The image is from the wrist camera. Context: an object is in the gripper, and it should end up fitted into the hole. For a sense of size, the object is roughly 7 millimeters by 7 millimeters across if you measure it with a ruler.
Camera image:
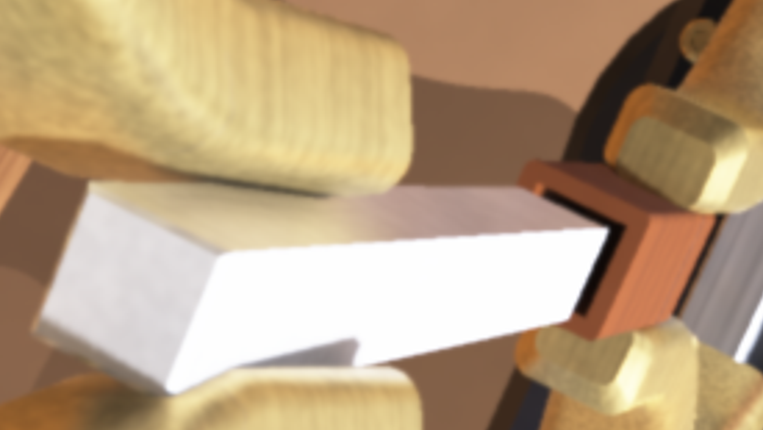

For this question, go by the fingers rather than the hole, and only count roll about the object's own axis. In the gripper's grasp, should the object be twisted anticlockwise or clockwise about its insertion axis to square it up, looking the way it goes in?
Anticlockwise

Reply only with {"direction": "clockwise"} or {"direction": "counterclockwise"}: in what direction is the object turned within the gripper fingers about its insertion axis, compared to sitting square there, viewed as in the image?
{"direction": "clockwise"}
